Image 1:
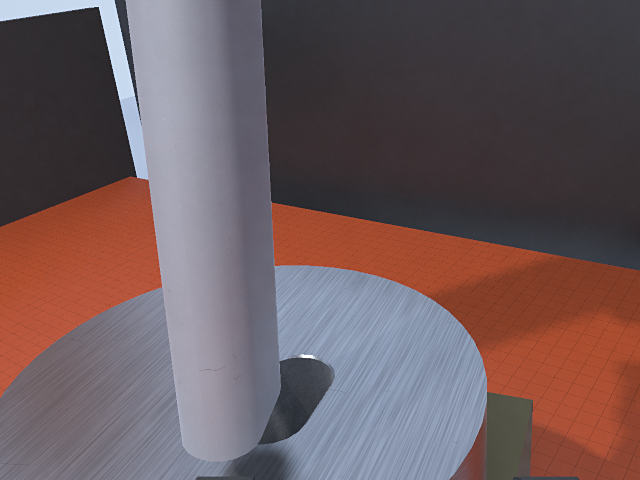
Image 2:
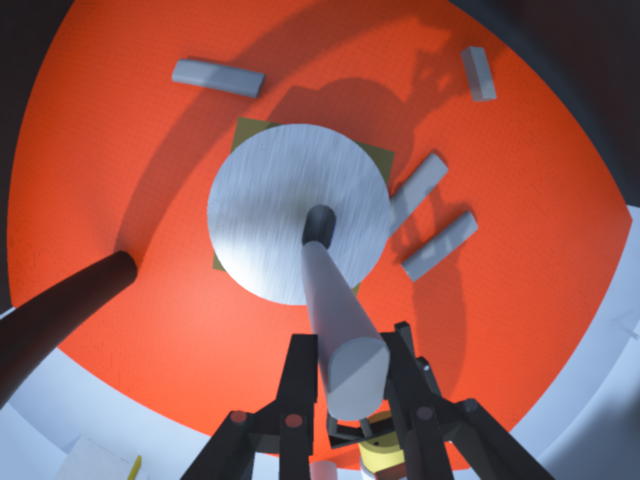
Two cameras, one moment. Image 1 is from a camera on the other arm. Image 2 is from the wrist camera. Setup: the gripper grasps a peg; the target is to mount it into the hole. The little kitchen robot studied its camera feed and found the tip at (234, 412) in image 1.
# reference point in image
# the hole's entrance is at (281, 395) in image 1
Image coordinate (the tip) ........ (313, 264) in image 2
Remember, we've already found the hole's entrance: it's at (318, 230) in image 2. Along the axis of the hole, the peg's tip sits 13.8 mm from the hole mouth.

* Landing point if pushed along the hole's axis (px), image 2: (313, 259)
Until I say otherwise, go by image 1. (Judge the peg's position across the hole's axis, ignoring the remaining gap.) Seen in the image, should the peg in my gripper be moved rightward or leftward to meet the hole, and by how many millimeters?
Rightward, 14.2 mm
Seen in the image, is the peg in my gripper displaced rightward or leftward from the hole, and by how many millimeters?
Leftward, 14.2 mm
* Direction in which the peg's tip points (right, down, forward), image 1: [0.02, 0.92, 0.39]
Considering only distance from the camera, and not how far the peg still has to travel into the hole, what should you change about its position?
Move it farther from the camera
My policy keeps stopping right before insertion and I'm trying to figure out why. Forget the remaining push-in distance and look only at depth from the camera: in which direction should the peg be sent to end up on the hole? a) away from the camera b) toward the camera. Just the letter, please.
a
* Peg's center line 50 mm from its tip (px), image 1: (219, 241)
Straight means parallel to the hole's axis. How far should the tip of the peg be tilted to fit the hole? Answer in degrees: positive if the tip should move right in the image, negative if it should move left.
+4.7°
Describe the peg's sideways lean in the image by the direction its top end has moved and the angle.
Right, 4.7°
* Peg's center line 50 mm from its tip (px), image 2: (321, 286)
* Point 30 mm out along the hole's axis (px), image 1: (269, 311)
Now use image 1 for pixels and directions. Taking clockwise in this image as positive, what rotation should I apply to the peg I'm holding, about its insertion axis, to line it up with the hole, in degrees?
+13.0°
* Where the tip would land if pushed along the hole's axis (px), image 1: (241, 452)
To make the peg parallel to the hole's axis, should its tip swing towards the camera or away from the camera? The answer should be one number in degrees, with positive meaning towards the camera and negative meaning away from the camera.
-0.4
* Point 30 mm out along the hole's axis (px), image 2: (320, 238)
